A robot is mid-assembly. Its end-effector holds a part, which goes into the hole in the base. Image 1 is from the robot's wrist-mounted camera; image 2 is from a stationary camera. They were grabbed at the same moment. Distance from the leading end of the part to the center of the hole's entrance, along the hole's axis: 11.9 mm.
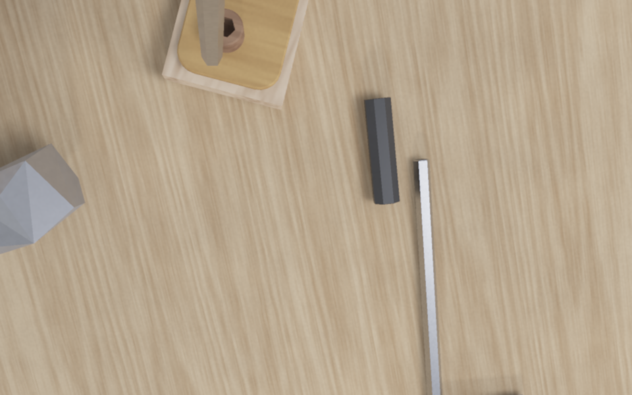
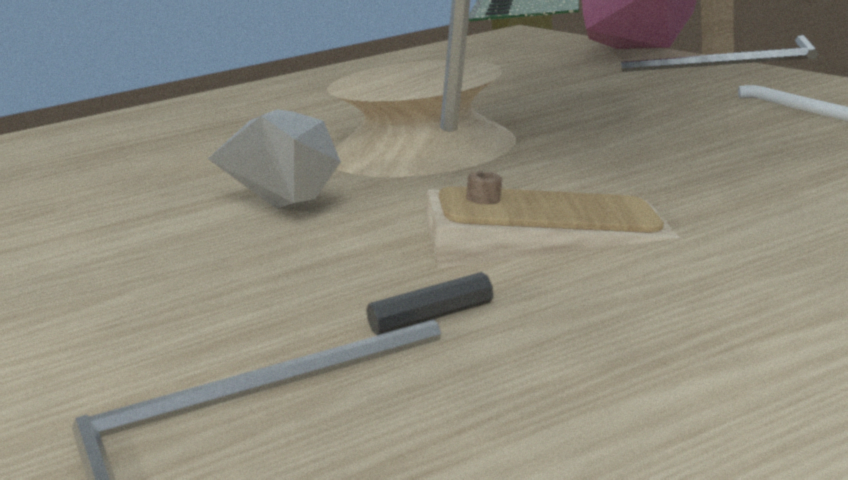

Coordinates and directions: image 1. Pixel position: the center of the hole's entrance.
[224, 26]
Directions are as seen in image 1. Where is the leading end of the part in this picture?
[212, 57]
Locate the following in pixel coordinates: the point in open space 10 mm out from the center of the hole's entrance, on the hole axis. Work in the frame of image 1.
[221, 12]
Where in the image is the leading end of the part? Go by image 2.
[448, 129]
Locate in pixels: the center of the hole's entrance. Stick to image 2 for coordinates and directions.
[485, 175]
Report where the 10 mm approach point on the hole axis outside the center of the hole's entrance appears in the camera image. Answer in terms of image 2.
[489, 138]
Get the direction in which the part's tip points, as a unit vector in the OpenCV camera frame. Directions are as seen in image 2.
[-0.08, 0.91, 0.41]
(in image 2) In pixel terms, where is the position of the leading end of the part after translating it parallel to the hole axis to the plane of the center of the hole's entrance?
[444, 174]
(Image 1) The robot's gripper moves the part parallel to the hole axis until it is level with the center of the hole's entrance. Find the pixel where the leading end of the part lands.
[216, 70]
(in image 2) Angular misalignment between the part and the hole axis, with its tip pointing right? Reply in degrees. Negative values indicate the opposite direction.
-0.6
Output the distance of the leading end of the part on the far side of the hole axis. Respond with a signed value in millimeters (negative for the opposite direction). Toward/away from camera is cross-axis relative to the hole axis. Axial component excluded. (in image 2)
-2.2
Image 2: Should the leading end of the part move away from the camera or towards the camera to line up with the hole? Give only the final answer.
Away
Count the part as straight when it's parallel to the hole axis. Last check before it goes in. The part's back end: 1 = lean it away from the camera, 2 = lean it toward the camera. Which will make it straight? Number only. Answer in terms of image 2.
1
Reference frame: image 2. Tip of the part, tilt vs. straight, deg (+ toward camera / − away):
-5.0°
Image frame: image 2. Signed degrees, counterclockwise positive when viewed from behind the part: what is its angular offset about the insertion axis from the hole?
+17.3
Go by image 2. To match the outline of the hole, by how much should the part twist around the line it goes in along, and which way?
Clockwise, 17.3°.
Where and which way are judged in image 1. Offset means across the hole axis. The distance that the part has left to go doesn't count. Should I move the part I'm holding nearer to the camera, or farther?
I should move it farther.
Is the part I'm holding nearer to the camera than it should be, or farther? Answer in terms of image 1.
It's nearer than it should be.
